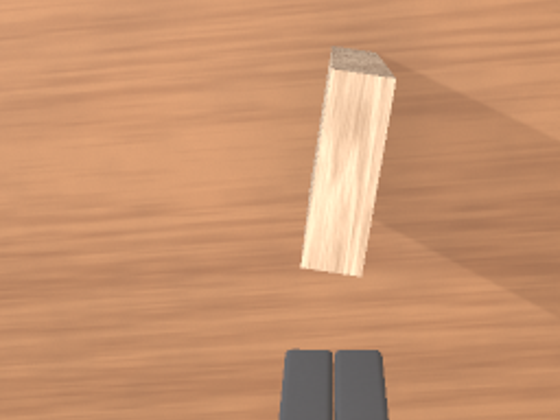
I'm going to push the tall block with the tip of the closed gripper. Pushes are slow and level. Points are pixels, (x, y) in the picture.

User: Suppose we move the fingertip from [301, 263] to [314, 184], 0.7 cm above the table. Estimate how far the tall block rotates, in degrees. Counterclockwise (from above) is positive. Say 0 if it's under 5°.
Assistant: 0
